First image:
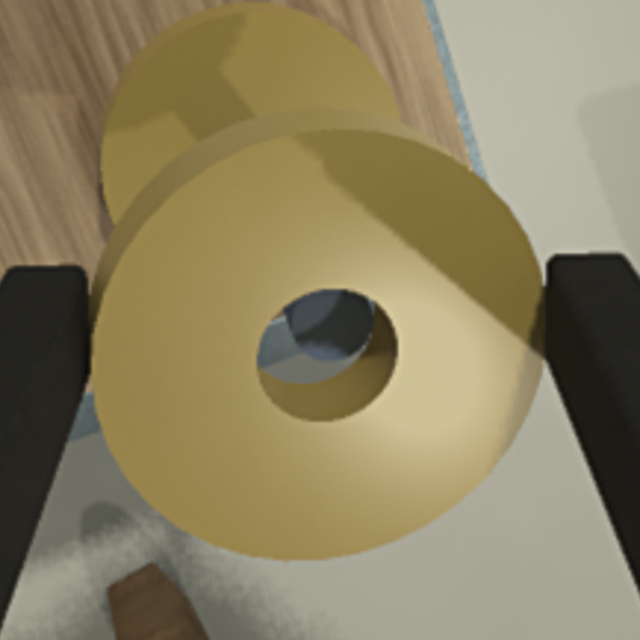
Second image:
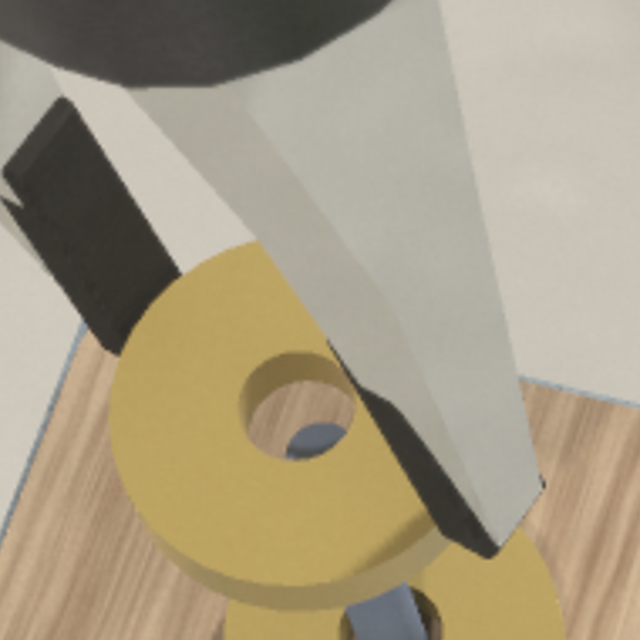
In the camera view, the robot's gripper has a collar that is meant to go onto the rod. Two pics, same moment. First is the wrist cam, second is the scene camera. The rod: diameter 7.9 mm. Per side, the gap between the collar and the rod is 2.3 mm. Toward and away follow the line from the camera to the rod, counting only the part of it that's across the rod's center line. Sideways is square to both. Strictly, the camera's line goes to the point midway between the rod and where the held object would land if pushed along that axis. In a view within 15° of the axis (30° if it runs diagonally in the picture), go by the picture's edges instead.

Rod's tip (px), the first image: (333, 323)
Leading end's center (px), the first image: (308, 321)
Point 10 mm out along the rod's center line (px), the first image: (355, 368)
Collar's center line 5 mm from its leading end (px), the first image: (320, 342)
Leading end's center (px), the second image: (306, 434)
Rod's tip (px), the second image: (321, 455)
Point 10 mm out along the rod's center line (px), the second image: (306, 417)
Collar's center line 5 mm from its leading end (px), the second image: (300, 416)
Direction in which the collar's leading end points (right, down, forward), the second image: [0.21, 0.47, 0.86]
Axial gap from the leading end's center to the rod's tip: 1 mm
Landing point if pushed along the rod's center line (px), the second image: (307, 438)
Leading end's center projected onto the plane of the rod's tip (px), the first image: (307, 317)
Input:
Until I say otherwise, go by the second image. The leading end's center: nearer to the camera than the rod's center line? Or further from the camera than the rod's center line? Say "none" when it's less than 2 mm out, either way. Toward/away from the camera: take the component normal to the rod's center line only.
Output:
Further
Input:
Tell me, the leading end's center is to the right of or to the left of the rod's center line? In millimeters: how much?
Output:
1 mm left
